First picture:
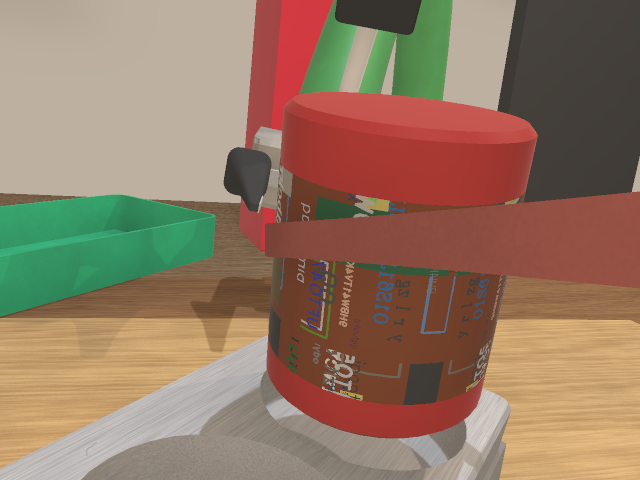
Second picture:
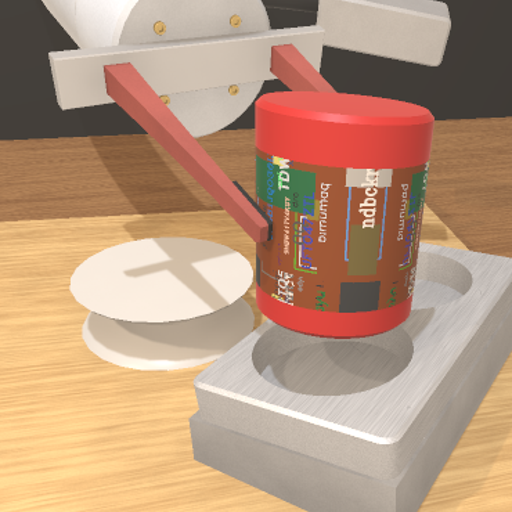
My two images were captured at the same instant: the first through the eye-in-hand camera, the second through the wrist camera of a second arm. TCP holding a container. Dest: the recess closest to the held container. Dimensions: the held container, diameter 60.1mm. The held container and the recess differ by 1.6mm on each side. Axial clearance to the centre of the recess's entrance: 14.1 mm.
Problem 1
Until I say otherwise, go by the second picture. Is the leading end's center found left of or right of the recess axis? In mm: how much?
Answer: right, 1 mm
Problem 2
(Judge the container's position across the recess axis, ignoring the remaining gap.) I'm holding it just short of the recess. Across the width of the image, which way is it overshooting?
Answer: To the right.
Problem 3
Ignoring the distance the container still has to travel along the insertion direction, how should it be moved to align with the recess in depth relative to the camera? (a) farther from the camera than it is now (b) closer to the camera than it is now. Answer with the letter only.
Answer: b
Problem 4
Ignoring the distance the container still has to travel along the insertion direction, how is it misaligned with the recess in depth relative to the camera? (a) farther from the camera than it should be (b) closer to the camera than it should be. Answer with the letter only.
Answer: a
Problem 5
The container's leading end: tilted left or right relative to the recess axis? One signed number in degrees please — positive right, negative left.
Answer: -6
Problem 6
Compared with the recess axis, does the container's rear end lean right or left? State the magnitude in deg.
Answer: right, 6°
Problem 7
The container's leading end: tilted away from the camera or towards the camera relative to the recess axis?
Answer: towards
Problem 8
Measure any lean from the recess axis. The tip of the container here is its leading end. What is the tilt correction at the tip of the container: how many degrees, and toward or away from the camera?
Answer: 4° away from the camera
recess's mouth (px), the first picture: [363, 400]
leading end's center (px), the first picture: [371, 372]
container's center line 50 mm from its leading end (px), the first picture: [395, 204]
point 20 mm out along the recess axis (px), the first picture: [377, 341]
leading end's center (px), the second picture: [334, 306]
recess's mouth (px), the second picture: [333, 348]
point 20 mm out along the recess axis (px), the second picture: [330, 303]
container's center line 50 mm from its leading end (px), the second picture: [341, 176]
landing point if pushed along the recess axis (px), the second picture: [335, 337]
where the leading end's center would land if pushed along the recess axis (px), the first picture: [361, 415]
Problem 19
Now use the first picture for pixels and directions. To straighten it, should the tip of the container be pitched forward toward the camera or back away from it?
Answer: The tip should be pitched forward toward the camera.
